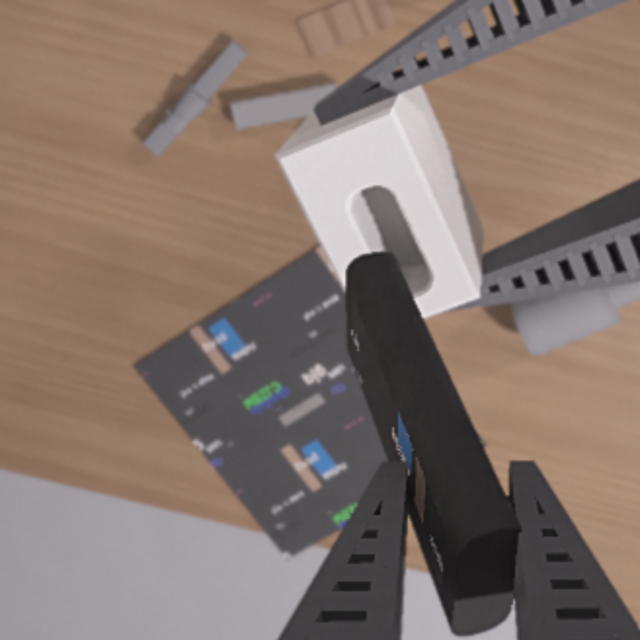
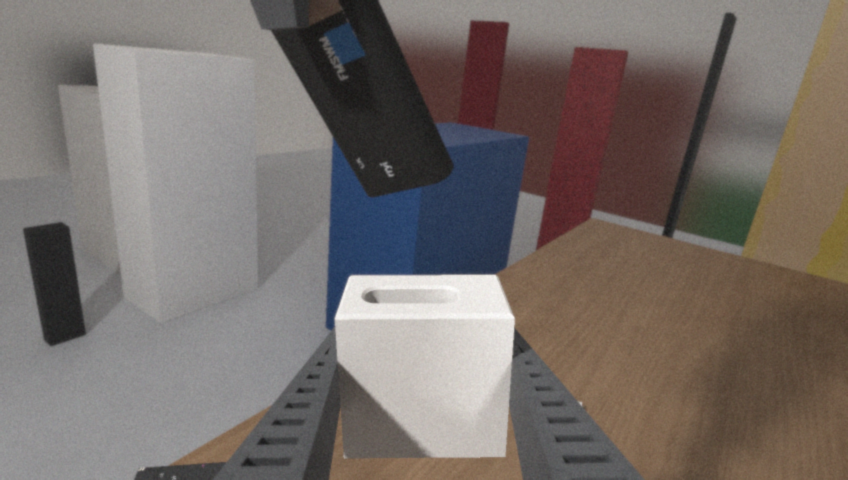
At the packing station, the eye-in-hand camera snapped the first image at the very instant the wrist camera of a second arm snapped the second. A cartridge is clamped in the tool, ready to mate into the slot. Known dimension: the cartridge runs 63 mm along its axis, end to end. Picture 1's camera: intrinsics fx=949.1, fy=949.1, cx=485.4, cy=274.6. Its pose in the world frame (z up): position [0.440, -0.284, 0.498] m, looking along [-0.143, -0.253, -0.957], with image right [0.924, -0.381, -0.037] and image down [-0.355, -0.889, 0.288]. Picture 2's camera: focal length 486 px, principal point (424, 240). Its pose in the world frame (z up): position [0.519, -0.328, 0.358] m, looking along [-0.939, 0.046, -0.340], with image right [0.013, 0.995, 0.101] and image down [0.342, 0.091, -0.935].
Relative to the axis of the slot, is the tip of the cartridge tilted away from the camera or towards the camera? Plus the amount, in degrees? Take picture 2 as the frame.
Away, 14 degrees

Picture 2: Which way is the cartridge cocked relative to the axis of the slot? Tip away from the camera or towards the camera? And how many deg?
Away, 14 degrees

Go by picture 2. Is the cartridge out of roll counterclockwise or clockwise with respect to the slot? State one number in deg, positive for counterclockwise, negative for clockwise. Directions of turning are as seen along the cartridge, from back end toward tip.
-24

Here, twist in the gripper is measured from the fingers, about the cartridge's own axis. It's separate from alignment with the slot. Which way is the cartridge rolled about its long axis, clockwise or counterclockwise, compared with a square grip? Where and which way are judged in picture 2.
Clockwise

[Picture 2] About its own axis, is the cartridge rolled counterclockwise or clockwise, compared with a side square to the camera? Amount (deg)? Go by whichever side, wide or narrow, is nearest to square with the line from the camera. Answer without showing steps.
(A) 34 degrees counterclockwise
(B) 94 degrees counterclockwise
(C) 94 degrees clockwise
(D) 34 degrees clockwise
D

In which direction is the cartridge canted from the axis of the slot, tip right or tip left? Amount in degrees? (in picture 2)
Right, 25 degrees

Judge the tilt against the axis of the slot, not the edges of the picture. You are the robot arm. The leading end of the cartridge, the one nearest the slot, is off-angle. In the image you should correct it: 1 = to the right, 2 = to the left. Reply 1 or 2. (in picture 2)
2

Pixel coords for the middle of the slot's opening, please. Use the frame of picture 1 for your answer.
(390, 243)

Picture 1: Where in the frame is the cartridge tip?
(370, 305)

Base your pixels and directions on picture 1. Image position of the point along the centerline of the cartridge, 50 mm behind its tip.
(457, 514)

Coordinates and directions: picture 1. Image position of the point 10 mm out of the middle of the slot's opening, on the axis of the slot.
(384, 259)

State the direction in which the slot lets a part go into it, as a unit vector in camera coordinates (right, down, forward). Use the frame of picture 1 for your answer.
[0.02, -0.38, 0.92]

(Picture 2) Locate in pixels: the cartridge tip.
(409, 181)

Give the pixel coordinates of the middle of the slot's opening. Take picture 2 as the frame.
(411, 294)

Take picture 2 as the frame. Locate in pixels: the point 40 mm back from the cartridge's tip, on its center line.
(333, 35)

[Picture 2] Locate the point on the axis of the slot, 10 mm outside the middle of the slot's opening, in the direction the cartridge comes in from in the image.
(410, 261)

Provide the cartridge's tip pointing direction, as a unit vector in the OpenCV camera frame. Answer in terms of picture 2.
[0.41, 0.76, 0.50]

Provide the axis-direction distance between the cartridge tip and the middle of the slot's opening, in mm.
33.1 mm

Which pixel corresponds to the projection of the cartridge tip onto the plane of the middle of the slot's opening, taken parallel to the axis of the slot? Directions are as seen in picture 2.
(410, 294)

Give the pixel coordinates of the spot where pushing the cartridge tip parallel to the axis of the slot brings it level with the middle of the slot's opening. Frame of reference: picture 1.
(390, 244)

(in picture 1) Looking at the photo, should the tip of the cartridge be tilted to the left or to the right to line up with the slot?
To the right.

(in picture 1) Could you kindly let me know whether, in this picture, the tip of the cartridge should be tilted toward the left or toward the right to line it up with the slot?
The tip should be tilted toward the right.
